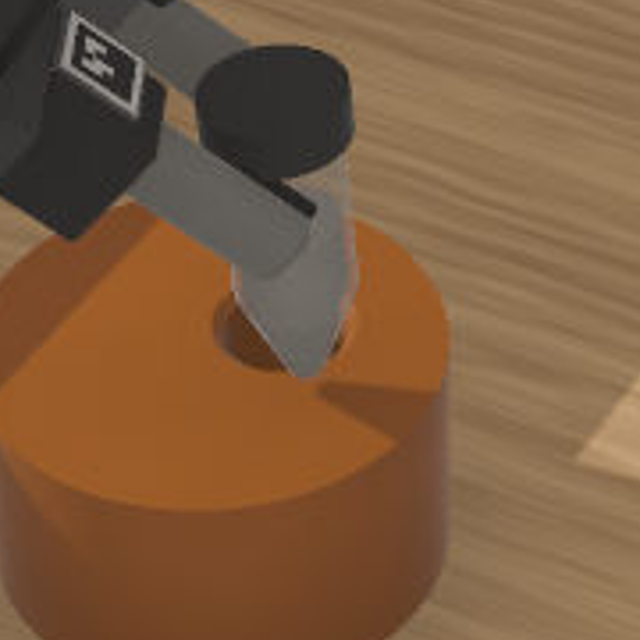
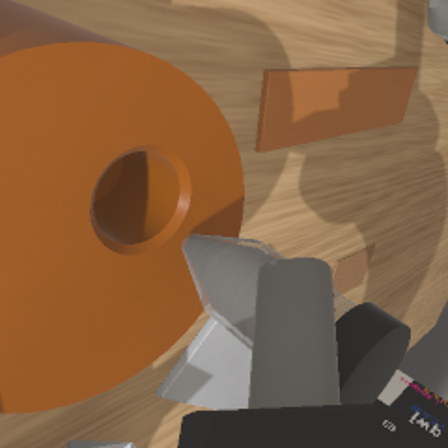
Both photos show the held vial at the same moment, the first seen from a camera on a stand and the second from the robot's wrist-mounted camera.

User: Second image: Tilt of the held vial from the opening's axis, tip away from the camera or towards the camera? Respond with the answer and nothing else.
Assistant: Away
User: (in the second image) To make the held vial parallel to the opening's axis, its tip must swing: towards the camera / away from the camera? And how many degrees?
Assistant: Towards, 3°
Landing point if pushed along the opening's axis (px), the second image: (183, 238)
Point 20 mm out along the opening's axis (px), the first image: (280, 239)
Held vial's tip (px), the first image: (307, 371)
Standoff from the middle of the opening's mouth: 3 mm
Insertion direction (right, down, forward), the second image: [-0.76, -0.48, 0.43]
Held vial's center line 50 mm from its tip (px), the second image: (327, 347)
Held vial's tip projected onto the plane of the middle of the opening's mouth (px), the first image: (307, 383)
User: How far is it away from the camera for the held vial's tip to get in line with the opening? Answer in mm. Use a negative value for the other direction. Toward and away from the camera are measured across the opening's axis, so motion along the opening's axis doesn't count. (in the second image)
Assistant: -17
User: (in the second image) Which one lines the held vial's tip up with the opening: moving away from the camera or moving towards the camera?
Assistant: Towards
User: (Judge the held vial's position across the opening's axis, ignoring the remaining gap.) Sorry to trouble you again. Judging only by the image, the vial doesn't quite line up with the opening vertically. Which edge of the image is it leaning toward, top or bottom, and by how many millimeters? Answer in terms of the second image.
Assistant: Bottom, 2 mm
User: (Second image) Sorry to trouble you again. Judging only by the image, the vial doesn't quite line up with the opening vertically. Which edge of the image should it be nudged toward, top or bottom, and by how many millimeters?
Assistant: Top, 2 mm
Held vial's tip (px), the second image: (190, 243)
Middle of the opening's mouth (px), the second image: (145, 203)
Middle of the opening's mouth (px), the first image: (284, 322)
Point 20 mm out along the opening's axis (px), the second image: (200, 238)
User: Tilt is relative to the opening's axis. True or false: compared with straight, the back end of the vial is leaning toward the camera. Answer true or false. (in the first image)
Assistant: false
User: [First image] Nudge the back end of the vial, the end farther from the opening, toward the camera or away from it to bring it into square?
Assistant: Toward the camera
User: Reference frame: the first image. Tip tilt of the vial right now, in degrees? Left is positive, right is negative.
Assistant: -4°
